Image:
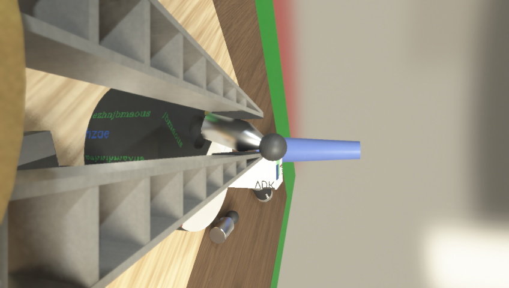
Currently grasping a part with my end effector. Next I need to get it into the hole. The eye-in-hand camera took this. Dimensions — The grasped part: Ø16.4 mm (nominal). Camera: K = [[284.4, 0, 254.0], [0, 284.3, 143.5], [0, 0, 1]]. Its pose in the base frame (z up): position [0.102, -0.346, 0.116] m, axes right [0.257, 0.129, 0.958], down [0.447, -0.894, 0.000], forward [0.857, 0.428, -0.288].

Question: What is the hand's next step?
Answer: Swing the part's back end 19 deg up in the image and 3 deg away from the camera, pivoting on its leading end. Move the part 4.0 mm down in the image and 1.9 mm towards the camera. Then guide it straight in.

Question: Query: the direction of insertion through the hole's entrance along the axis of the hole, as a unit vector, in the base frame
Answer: [0.00, 0.00, -1.00]

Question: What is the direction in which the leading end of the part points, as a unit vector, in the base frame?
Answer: [-0.12, 0.30, -0.95]

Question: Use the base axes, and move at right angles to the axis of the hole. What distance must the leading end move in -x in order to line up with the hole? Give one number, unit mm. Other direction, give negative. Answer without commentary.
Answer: -0.4
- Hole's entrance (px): [198, 131]
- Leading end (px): [209, 124]
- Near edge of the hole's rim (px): [189, 132]
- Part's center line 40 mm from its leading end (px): [275, 147]
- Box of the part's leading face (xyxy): [201, 111, 216, 137]
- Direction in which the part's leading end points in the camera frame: [-0.90, -0.32, 0.30]
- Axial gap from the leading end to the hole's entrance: 5.8 mm
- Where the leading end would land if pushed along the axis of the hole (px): [199, 124]
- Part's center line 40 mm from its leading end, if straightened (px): [279, 122]
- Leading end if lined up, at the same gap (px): [207, 131]
